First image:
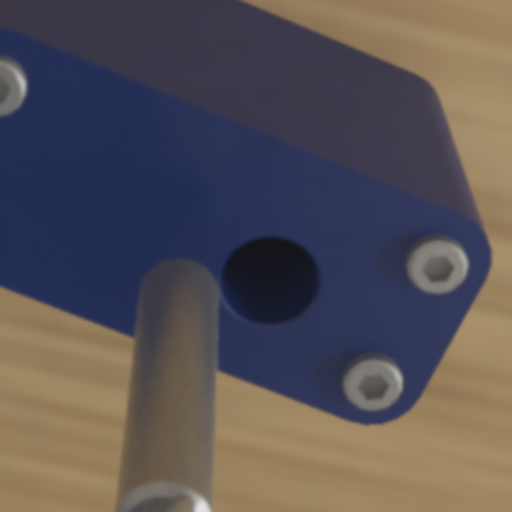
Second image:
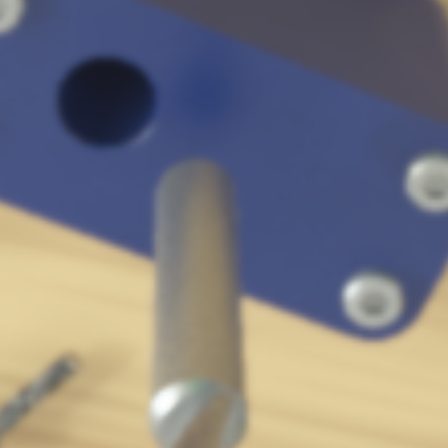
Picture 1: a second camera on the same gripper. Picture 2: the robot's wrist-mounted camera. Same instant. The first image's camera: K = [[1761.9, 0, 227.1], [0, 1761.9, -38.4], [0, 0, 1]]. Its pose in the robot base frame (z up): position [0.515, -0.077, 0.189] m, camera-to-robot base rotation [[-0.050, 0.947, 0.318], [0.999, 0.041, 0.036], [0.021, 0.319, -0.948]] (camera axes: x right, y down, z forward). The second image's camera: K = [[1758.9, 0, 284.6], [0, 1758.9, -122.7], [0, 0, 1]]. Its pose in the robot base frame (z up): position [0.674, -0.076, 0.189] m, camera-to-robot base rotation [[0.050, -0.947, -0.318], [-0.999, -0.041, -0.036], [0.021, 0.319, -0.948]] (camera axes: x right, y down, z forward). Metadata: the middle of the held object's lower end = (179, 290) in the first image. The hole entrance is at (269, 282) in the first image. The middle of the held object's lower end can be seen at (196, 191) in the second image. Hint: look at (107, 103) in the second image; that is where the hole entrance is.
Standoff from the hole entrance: 0.0093 m
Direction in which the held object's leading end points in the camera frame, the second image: [-0.05, -0.32, 0.95]
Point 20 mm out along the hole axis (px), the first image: (279, 395)
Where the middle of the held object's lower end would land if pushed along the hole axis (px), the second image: (199, 144)
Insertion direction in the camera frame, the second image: [-0.02, -0.32, 0.95]
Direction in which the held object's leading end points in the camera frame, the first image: [0.01, -0.32, 0.95]
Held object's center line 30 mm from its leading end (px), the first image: (165, 486)

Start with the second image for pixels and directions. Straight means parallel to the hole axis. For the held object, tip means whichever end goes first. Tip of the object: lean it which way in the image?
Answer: Right

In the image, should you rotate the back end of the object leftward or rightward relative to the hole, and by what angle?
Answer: Leftward, 2°

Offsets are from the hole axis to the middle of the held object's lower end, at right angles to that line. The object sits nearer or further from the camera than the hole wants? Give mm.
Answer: Further, 3.4 mm.
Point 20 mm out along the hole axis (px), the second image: (90, 206)

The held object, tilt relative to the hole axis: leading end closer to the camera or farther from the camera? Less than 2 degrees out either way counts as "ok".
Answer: ok

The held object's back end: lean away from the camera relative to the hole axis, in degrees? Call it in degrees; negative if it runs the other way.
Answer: 0
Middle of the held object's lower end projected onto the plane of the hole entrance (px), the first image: (179, 242)
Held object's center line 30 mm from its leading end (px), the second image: (198, 384)

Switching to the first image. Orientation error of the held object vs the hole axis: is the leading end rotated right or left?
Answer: Right

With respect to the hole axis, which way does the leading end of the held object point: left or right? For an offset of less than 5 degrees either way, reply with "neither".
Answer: neither
